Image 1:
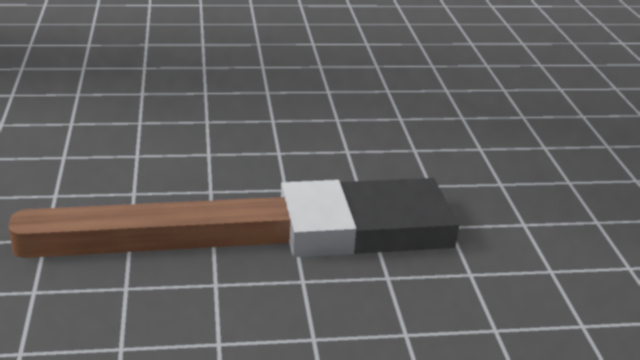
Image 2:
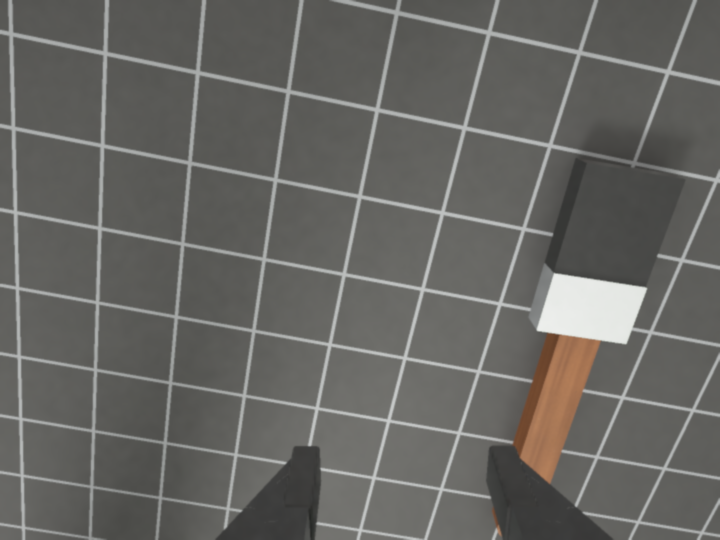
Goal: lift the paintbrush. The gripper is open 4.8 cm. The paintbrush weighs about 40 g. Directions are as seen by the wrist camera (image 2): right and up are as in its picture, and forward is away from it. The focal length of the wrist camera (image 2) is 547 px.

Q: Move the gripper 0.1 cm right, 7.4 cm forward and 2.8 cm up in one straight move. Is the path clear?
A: Yes.

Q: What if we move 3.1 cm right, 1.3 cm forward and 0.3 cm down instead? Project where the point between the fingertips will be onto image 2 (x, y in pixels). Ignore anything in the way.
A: (500, 460)

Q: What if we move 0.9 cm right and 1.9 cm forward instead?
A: (426, 443)
